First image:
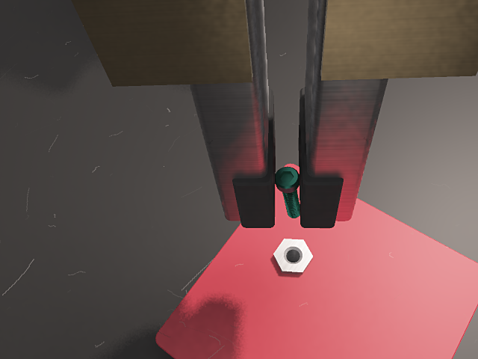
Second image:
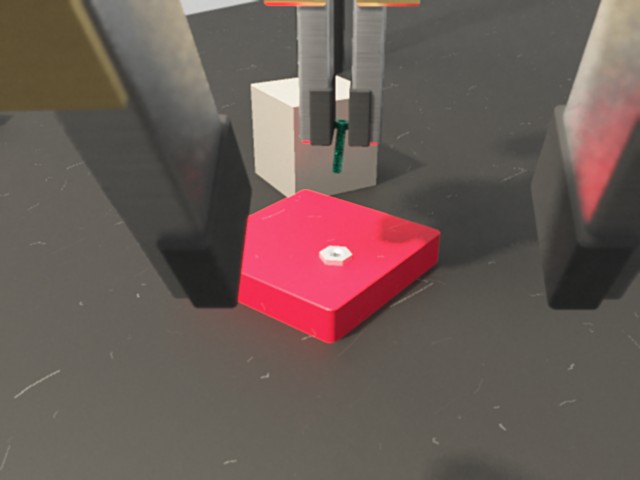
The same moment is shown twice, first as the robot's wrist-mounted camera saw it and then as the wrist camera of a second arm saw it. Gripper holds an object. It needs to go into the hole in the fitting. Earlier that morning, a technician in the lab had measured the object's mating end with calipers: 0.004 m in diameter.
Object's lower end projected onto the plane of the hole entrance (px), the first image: (293, 258)
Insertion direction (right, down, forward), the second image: [0.00, 0.89, 0.46]
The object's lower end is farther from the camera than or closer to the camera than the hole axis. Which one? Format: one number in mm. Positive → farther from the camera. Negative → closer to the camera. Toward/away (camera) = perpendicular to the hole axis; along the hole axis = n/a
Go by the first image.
-1.1
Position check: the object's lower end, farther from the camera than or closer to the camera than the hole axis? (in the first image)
Closer
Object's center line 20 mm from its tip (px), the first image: (287, 179)
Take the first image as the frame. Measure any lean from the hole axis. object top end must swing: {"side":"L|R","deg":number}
{"side":"R","deg":5}
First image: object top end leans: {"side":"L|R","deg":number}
{"side":"L","deg":5}
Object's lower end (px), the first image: (294, 212)
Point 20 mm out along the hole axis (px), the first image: (293, 232)
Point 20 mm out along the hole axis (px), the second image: (336, 210)
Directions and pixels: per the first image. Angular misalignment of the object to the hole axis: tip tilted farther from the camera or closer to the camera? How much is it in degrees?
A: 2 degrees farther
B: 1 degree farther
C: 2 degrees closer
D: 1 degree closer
A
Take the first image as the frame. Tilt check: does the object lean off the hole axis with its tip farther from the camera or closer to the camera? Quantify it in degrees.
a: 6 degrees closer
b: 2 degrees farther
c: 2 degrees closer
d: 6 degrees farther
b
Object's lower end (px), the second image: (336, 172)
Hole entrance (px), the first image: (293, 255)
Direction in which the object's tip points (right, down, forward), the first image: [0.19, 0.47, 0.86]
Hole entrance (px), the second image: (335, 253)
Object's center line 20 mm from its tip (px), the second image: (342, 124)
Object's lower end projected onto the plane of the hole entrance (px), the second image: (336, 252)
